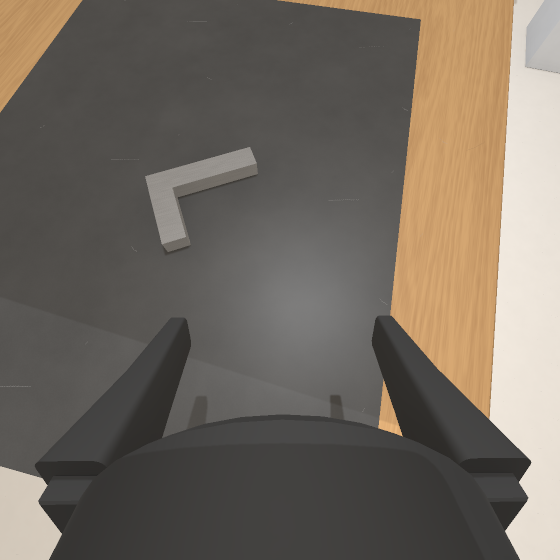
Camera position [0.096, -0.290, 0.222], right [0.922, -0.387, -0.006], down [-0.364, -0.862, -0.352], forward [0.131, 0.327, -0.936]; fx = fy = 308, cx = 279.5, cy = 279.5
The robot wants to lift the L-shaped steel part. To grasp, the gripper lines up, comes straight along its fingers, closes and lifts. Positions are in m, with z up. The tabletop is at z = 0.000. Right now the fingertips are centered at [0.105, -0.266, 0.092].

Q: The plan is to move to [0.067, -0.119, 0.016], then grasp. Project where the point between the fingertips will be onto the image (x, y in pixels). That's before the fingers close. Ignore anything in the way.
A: [165, 197]

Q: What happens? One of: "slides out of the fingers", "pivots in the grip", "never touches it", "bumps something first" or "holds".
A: slides out of the fingers

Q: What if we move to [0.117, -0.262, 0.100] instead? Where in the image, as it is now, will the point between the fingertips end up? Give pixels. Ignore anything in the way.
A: [303, 307]
